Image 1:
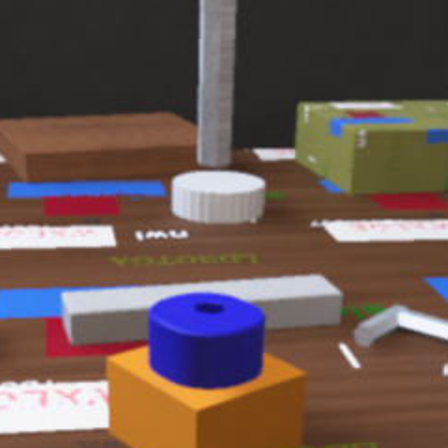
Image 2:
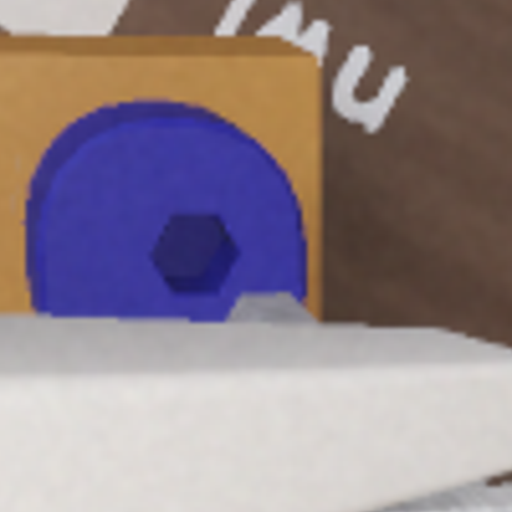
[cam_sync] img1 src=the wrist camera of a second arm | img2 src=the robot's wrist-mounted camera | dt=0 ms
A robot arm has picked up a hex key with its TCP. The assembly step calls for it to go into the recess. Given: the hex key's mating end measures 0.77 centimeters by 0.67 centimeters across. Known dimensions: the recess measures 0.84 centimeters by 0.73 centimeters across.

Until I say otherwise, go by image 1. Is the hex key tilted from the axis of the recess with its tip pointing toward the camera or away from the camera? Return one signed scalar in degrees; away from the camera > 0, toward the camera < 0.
0
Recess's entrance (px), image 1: [210, 307]
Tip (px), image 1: [213, 164]
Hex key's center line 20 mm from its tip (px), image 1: [216, 68]
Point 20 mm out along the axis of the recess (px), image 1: [212, 225]
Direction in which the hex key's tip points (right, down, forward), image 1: [-0.03, 0.87, 0.49]
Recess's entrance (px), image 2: [196, 255]
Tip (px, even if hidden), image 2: [264, 335]
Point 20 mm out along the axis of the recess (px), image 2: [234, 299]
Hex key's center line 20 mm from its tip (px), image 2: [319, 397]
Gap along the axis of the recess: 0.0338 m
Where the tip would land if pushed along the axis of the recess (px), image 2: [195, 255]
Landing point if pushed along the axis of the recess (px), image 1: [209, 307]
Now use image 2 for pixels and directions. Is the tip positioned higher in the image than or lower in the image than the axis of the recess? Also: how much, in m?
0.0000 m
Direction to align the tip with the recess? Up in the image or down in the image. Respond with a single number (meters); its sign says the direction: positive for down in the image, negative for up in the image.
0.0000
